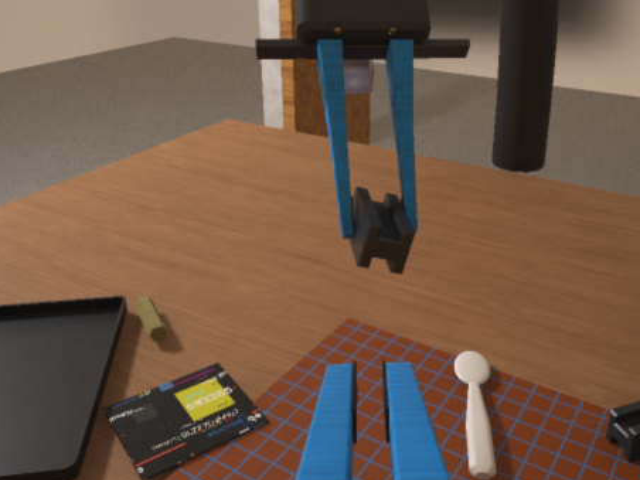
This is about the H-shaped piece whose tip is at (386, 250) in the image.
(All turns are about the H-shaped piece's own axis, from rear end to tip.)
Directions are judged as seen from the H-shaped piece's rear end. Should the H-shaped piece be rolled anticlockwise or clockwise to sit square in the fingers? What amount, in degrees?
Clockwise, 15°
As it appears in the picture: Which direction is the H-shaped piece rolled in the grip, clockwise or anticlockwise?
Clockwise
